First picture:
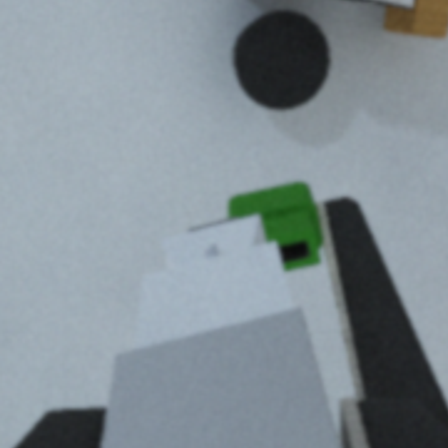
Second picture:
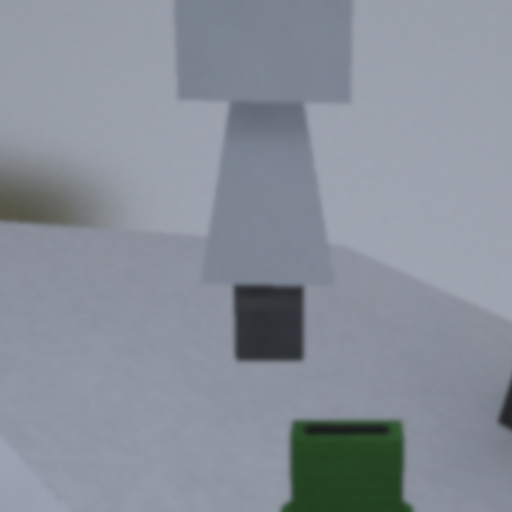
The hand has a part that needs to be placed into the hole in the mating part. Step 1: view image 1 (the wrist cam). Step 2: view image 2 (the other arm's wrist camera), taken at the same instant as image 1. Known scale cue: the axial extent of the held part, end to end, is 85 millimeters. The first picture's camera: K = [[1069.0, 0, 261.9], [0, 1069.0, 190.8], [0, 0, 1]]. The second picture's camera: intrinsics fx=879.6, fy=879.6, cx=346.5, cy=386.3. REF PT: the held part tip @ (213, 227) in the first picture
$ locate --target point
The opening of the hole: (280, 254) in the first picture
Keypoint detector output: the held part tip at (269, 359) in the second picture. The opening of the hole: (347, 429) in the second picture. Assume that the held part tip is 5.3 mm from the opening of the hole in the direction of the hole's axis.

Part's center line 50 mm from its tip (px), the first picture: (226, 373)
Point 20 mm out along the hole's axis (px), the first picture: (289, 301)
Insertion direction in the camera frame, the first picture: [-0.05, -0.27, 0.96]
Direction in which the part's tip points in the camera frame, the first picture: [-0.07, -0.27, 0.96]
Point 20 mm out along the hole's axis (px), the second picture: (347, 242)
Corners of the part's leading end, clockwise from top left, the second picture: (236, 356), (304, 357), (303, 361), (234, 361)
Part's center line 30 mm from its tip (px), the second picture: (267, 79)
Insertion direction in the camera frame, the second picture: [0.00, 0.95, 0.32]
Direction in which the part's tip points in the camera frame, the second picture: [-0.02, 0.94, 0.33]
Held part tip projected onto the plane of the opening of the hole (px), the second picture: (271, 402)
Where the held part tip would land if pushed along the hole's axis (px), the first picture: (213, 217)

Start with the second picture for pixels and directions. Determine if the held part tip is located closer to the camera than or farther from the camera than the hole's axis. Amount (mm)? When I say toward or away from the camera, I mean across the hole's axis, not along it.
Farther, 8.8 mm

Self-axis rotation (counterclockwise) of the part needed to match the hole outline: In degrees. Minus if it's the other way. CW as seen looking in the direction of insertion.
-2

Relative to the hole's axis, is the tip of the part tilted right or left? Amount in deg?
Left, 1°

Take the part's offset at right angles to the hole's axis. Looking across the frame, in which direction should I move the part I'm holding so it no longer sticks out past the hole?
To the right.

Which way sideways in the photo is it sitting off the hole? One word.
left

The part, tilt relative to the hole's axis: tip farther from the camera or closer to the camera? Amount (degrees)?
Farther, 1°
